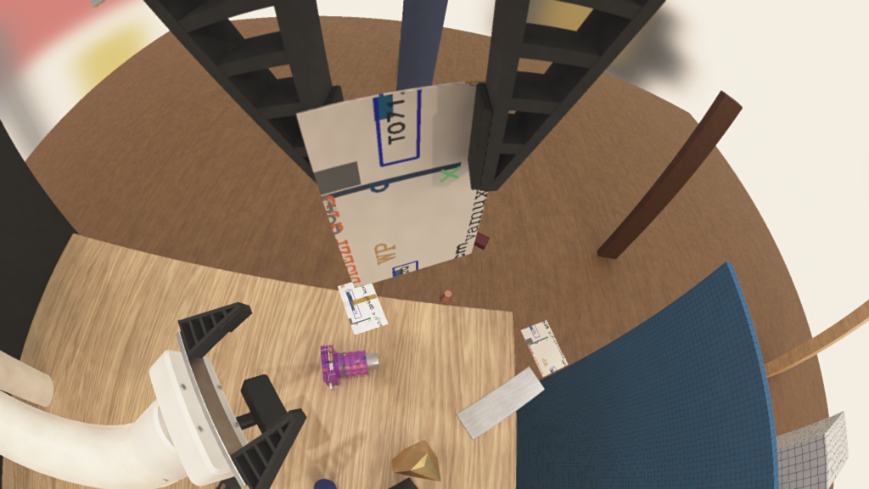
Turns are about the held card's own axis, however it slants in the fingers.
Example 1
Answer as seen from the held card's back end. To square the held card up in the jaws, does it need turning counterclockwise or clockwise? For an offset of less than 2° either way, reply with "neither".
clockwise

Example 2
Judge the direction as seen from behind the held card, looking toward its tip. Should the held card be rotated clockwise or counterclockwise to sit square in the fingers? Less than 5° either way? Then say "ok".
clockwise

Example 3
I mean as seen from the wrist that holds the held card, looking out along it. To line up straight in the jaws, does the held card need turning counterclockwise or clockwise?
clockwise
